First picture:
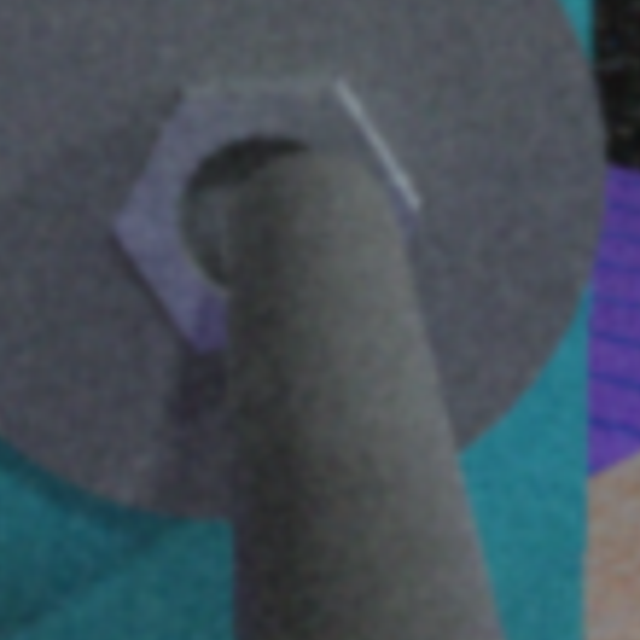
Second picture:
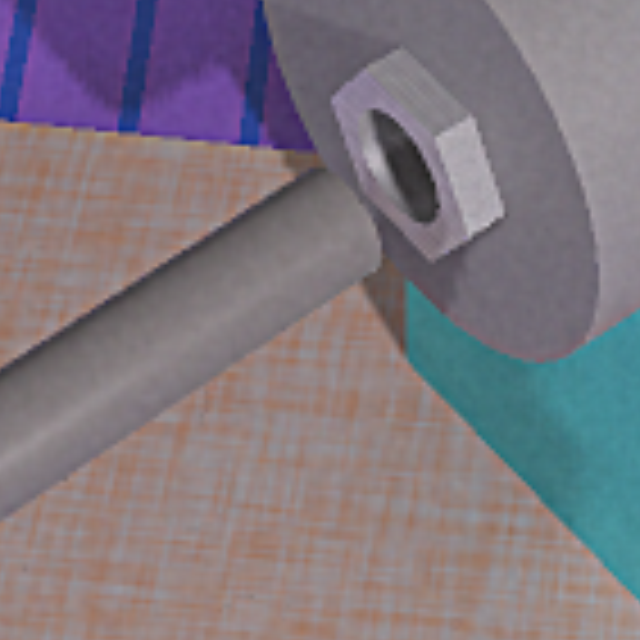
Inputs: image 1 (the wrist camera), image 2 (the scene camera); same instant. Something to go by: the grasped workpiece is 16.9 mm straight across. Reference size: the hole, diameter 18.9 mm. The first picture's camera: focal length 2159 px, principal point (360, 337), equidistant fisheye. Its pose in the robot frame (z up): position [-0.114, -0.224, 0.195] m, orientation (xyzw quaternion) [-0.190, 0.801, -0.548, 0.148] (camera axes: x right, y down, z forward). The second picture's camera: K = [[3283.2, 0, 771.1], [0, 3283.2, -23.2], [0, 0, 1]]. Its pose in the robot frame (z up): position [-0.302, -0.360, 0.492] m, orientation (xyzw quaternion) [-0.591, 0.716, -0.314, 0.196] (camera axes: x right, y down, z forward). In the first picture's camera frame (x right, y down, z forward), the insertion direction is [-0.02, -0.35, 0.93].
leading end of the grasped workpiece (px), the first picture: (310, 233)
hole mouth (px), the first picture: (266, 223)
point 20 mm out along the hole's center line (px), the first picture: (261, 287)
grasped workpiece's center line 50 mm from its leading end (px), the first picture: (339, 442)
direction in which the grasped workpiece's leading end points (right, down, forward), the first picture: [-0.07, -0.36, 0.93]
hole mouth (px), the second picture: (398, 166)
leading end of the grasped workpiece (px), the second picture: (343, 218)
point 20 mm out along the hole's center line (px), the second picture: (285, 233)
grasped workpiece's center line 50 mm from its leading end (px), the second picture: (49, 412)
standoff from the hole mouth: 13 mm
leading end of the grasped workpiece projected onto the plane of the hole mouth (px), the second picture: (419, 173)
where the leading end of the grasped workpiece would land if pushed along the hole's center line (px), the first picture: (310, 193)
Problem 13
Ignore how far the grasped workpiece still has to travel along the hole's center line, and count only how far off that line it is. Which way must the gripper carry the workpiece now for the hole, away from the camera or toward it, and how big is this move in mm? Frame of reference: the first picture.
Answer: Away from the camera, 3 mm.
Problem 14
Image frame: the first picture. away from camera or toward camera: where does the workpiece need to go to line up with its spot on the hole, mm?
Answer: away from camera, 3 mm
